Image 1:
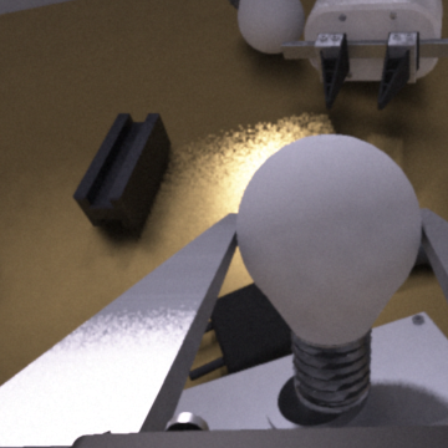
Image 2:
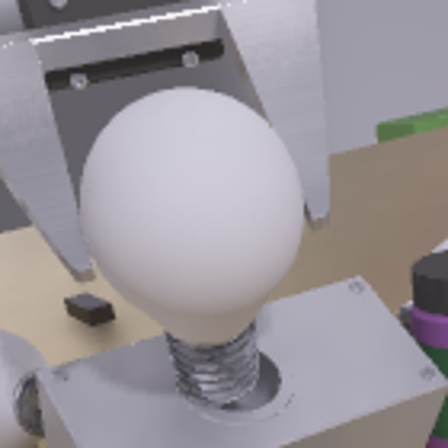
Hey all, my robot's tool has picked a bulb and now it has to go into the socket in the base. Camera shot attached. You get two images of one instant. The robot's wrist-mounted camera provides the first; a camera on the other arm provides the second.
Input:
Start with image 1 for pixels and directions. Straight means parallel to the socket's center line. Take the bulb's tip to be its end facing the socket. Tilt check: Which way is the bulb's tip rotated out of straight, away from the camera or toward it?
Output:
The tip is rotated 2° away from the camera.

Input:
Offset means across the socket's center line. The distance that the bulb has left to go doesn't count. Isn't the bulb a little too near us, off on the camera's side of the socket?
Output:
Yes

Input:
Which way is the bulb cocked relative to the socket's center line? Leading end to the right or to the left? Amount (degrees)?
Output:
Left, 10 deg

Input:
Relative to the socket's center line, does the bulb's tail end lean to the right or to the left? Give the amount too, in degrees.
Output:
Right, 10 deg
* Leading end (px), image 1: (332, 385)
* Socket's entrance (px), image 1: (317, 392)
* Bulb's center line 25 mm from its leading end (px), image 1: (331, 321)
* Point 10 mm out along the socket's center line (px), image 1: (311, 368)
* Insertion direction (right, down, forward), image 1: [0.19, 0.93, 0.31]
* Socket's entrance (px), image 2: (235, 377)
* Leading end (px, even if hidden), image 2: (217, 373)
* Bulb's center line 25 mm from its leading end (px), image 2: (208, 311)
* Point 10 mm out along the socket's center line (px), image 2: (238, 353)
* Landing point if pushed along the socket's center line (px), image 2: (217, 378)
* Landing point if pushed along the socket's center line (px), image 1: (333, 390)

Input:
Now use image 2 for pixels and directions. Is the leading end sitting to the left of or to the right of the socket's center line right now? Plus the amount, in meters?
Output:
Left, 0.0054 m

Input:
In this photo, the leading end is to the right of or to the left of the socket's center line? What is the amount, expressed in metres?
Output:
Left, 0.0054 m
